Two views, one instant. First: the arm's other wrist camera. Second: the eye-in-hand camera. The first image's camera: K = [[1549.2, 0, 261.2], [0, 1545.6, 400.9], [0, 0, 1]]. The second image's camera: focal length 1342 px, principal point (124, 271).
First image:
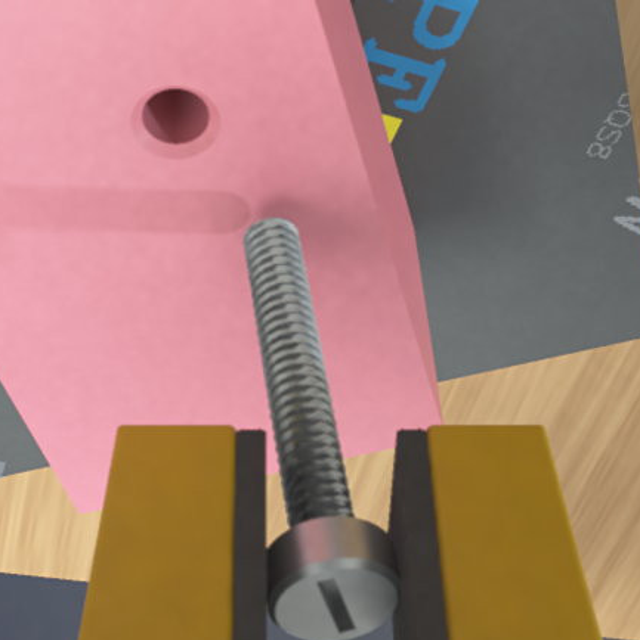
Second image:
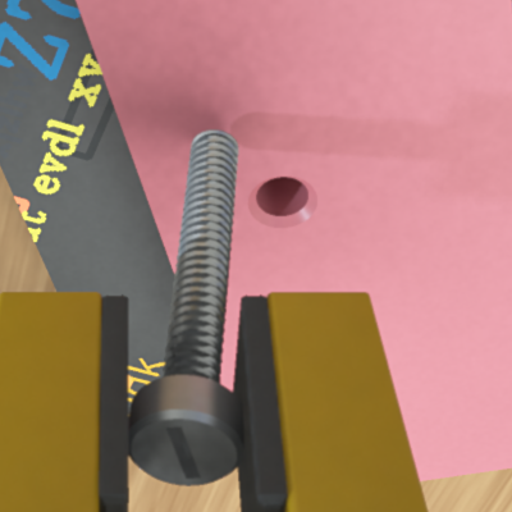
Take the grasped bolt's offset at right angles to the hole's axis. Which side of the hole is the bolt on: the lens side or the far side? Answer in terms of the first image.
the far side
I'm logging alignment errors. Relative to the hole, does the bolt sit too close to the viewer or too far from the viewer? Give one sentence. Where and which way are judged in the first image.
It sits too far from the viewer.
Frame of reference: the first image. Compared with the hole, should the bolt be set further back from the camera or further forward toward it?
Further forward
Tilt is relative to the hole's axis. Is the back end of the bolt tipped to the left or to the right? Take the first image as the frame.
right
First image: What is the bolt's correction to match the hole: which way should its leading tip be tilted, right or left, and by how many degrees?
Right, 5 degrees
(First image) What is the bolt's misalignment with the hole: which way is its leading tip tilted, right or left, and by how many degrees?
Left, 5 degrees
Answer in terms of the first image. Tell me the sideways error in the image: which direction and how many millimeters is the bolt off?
Right, 6.2 mm
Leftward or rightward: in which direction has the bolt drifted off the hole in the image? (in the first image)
Rightward
